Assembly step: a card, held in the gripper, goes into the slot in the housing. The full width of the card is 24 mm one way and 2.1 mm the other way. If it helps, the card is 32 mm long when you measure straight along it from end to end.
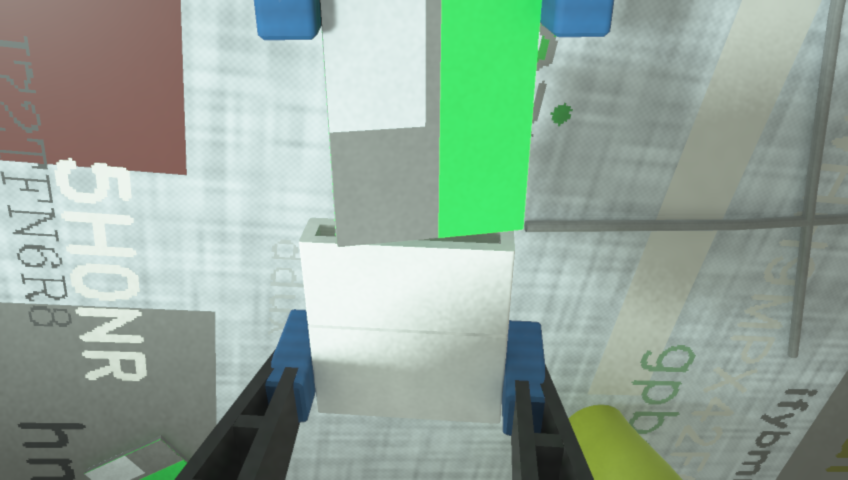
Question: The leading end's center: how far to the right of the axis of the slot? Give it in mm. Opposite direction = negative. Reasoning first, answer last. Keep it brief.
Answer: Leading end at [431, 235], slot at [408, 233]
Gap along the axis ≈ 2.5 mm
Pushed straight in, it lands at [430, 252]
Its miss has a component of 22.8 px right
Scale that way ≈ 7.53 px/mm
Offset = 22.8 / 7.53 = 3.0 mm
Answer: 3.0
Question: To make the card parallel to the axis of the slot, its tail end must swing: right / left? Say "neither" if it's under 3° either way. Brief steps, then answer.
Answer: Leading end at [431, 235]
20 mm back along its center line: [432, 78]
If it were straight, that would be at [432, 81]
The difference has a component of 0.1 px left
At about 8.86 px/mm, that's 0.1 / 8.86 = 0.0 mm
Its tail end leans asin(0.0 / 20) = 0° that way
Answer: neither
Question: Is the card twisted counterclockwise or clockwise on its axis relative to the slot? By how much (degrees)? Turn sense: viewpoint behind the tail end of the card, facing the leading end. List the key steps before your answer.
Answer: Across its leading end, its midline runs from [336, 244] to [520, 226]
Matched to the slot, that would run from [338, 231] to [525, 239]
So it's rolled about 16° counterclockwise
Answer: counterclockwise, 16°
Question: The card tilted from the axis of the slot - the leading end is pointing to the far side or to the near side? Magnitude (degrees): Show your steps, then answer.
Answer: If it were straight, the card would be seen about 60° from end-on
It's seen about 63° from end-on
Its tail end leans 63 - 60 = 3° to the far side, so its leading end points to the near side
Answer: near side, 3°
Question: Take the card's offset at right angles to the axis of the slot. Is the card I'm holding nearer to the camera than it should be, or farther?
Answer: It's nearer than it should be.
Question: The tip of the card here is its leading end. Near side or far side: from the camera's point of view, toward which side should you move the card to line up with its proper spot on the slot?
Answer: Far side
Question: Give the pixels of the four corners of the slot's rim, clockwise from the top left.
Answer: [319, 224], [500, 231], [500, 243], [314, 235]
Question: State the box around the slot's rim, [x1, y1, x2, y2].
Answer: [314, 224, 500, 243]
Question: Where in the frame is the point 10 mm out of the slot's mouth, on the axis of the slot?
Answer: [407, 166]
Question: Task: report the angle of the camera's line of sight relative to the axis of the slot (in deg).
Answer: 60°
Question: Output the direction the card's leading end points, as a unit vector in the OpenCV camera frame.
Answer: [0.00, 0.88, 0.47]
